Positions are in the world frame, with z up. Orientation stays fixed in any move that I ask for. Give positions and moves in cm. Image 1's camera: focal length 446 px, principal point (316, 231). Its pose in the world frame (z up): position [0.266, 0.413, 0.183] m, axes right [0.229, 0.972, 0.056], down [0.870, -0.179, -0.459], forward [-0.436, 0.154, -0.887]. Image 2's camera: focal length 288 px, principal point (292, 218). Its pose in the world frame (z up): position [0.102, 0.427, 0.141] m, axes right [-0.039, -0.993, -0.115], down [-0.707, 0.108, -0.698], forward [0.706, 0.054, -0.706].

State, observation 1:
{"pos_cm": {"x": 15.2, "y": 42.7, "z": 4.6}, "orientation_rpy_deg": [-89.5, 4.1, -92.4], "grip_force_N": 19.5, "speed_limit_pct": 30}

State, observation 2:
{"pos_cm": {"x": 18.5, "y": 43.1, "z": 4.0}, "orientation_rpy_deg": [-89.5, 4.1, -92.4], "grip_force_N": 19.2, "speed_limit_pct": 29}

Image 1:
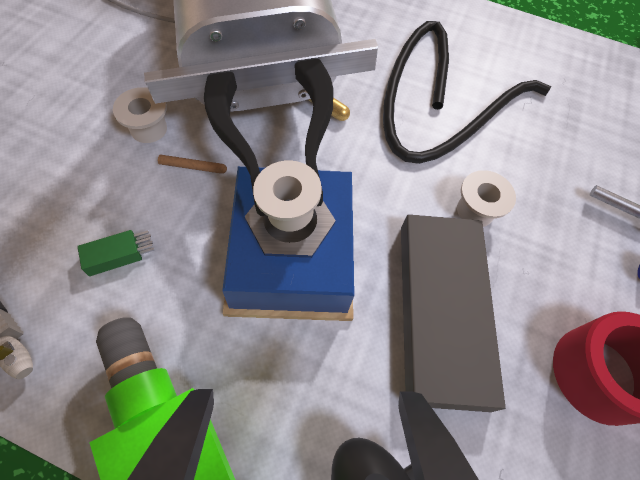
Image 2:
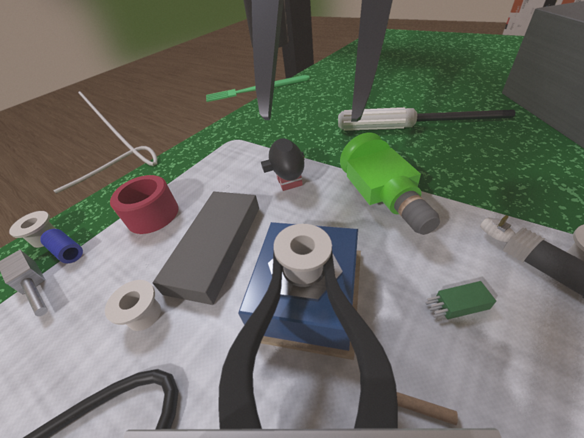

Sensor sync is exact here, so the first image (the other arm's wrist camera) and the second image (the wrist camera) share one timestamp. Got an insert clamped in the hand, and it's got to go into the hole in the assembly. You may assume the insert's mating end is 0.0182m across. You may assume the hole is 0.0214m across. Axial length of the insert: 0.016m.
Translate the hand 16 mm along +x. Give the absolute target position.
{"x": 20.1, "y": 43.1, "z": 4.0}

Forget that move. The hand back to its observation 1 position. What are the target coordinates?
{"x": 15.2, "y": 42.7, "z": 4.6}

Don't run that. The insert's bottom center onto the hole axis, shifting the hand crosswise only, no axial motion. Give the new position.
{"x": 18.7, "y": 43.1, "z": 4.0}
